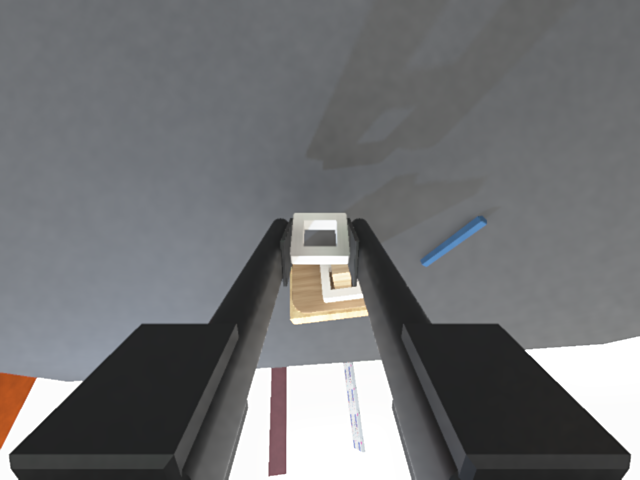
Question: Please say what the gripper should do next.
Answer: Swing the held collar's back end 7.8° left and 2.8° towards the camera, pivoting on its leading end. Turn it 4.3° counterclockwise, as seen from its back end. Shift the held collar 9.9 mm right. Then guide it straight on.
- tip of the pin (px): (340, 265)
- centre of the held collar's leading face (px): (319, 241)
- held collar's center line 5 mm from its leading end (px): (319, 236)
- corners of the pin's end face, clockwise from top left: (330, 258), (347, 256), (350, 272), (332, 274)
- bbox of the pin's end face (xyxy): [330, 256, 350, 274]
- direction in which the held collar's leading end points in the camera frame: [0.00, 0.62, 0.79]
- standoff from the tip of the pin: 33.9 mm
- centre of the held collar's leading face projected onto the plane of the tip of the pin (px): (326, 268)
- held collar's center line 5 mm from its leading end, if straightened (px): (318, 236)
